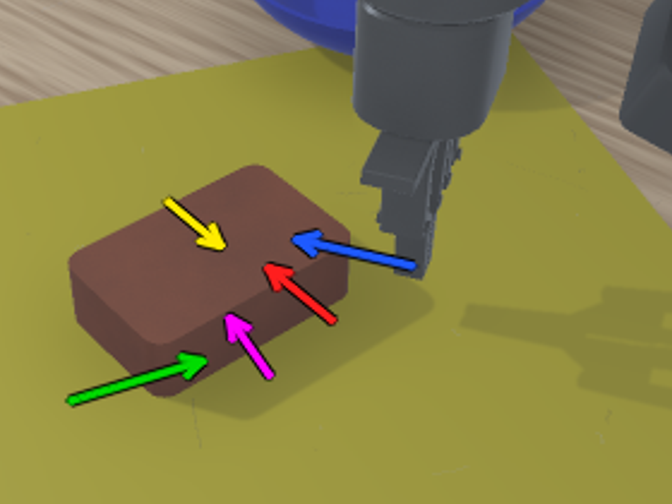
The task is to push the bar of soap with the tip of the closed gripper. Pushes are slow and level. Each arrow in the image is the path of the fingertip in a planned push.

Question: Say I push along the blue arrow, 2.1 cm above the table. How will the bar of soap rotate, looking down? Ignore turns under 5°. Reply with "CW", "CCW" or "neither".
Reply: CCW
